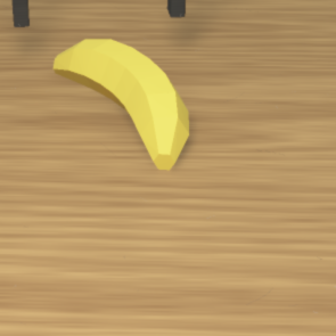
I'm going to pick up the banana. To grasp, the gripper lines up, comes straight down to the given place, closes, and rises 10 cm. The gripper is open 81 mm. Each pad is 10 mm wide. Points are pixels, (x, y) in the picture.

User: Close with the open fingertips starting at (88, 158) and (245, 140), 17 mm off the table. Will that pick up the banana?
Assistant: No.
